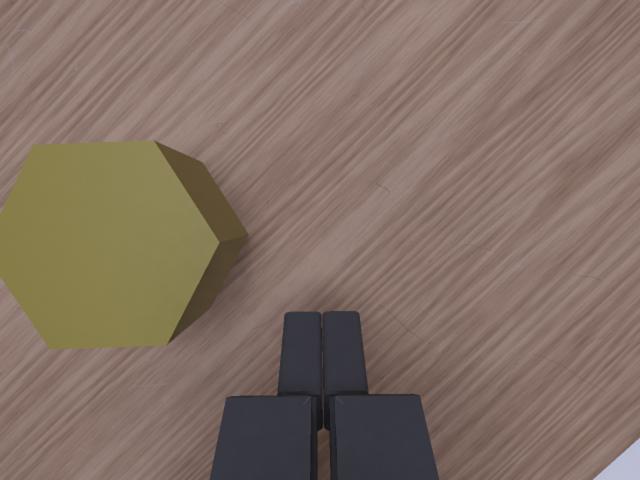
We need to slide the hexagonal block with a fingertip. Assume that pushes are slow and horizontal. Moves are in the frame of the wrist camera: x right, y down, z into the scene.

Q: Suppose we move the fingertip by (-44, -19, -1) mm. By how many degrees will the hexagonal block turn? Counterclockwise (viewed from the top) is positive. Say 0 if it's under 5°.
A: 0

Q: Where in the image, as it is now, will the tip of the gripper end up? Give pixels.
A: (167, 264)

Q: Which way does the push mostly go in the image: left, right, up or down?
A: left

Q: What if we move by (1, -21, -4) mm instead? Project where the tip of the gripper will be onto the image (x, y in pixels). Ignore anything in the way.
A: (324, 259)

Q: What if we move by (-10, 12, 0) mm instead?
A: (286, 373)
